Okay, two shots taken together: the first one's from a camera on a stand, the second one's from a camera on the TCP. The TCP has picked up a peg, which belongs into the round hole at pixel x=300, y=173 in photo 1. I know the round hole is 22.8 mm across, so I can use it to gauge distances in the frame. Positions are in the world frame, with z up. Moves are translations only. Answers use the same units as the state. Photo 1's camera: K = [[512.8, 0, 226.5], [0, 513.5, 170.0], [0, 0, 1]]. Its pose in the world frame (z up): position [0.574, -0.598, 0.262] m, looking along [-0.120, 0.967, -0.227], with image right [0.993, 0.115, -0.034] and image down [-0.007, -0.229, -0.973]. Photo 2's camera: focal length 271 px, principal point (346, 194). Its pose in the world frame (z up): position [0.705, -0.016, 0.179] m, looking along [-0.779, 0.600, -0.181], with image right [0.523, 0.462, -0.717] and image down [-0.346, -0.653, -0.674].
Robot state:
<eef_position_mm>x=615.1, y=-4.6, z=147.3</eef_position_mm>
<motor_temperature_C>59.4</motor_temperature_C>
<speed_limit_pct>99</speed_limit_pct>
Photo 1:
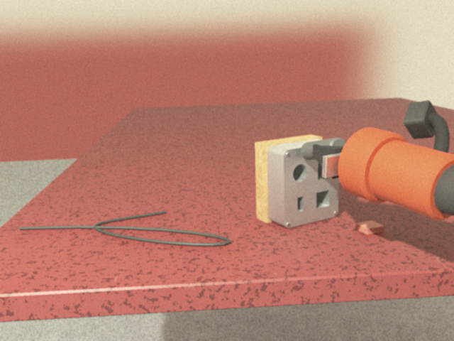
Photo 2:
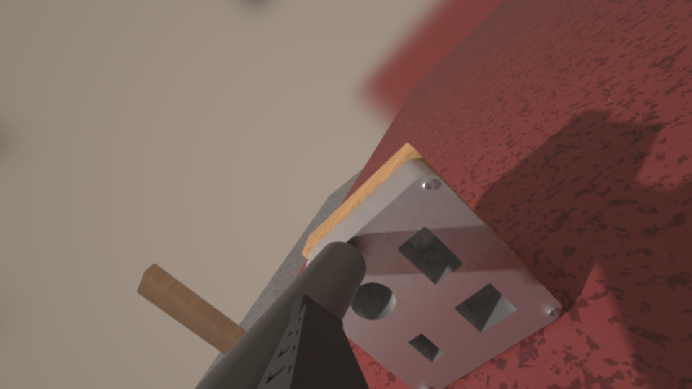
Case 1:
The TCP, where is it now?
x=615.1, y=-4.6, z=147.3
